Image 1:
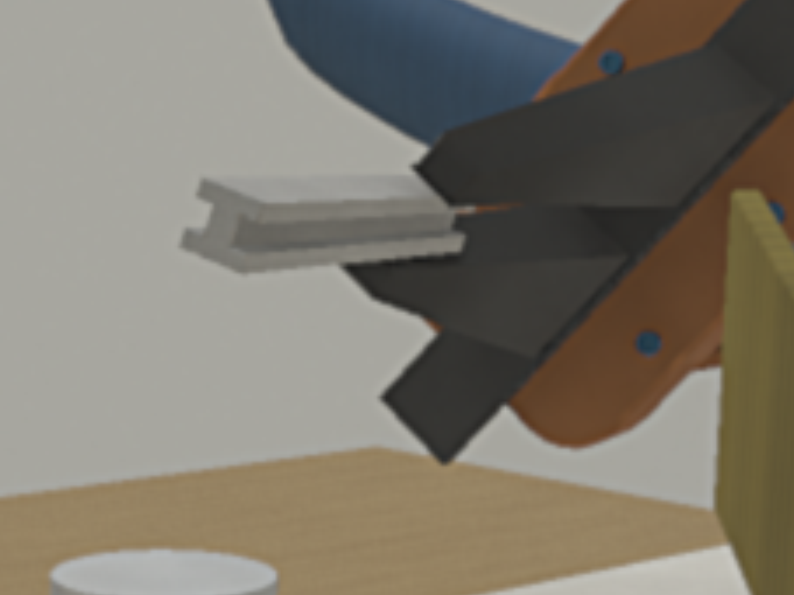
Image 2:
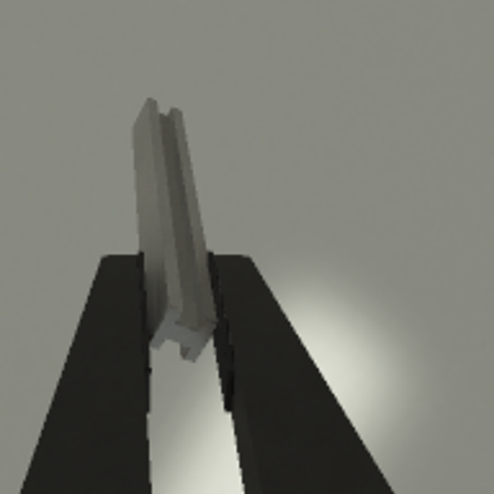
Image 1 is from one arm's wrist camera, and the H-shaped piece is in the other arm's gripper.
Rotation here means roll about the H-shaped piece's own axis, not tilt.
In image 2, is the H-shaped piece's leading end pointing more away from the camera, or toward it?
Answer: Away

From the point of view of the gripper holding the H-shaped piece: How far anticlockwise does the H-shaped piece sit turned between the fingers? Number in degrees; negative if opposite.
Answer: -24

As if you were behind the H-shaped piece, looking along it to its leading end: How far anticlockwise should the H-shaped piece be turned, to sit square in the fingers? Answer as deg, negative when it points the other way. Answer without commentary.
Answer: 24

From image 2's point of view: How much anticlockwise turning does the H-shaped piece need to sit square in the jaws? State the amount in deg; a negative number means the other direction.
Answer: 24

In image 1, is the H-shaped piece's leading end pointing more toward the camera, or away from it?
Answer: Toward
